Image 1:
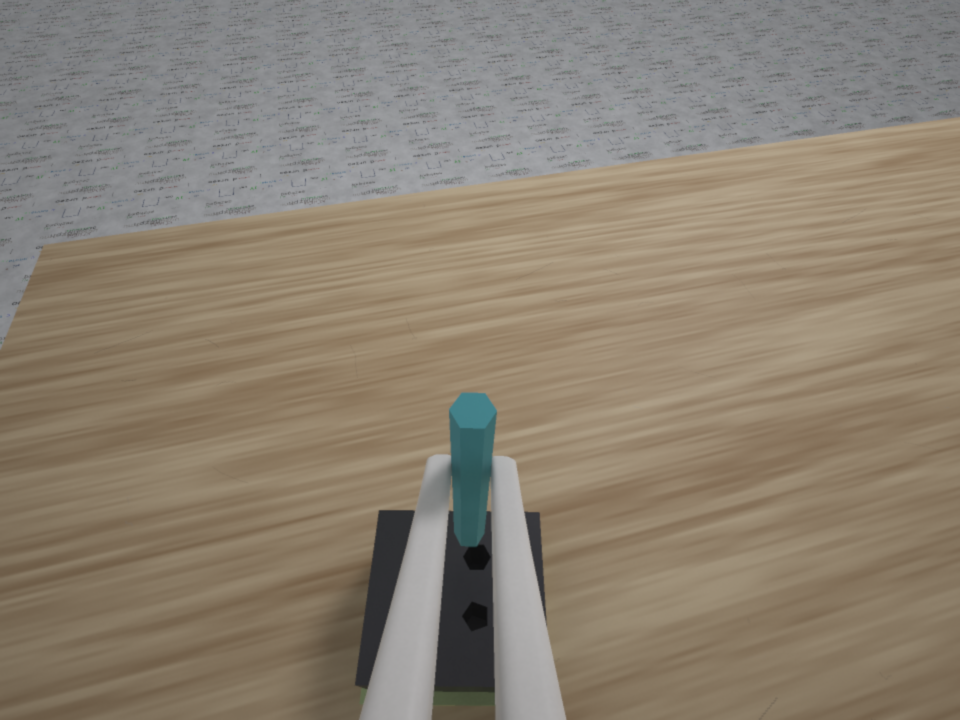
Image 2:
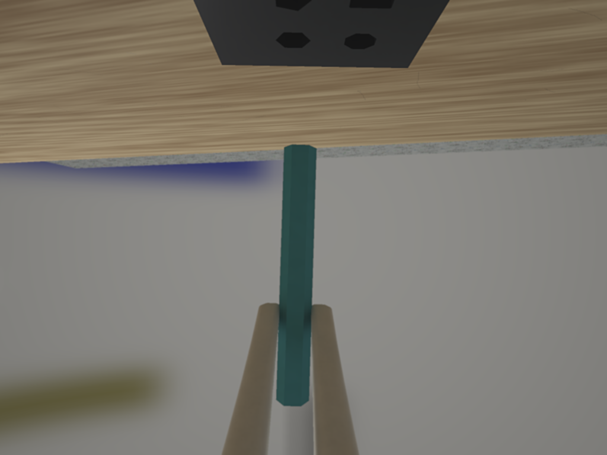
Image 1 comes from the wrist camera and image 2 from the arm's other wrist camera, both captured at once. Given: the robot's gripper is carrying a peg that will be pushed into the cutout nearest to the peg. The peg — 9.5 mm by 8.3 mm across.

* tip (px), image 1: [469, 533]
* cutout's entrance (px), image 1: [476, 556]
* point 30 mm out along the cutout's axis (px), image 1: [477, 531]
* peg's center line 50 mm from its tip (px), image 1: [471, 462]
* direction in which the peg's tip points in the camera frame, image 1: [-0.03, 0.61, 0.80]
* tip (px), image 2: [300, 147]
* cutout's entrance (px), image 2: [293, 40]
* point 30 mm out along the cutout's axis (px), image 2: [291, 140]
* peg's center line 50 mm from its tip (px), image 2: [295, 320]
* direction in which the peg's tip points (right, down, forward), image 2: [0.03, -1.00, 0.01]
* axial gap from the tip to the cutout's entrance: 32 mm
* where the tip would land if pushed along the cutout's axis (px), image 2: [301, 38]
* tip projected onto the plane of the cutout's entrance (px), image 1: [469, 560]

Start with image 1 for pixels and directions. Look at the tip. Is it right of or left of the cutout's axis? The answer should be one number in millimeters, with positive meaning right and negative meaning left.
-3

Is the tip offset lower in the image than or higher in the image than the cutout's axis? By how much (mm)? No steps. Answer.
lower, 1 mm

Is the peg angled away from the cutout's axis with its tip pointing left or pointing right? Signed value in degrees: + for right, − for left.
-1

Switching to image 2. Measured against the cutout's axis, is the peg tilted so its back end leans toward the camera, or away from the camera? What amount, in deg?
away, 1°
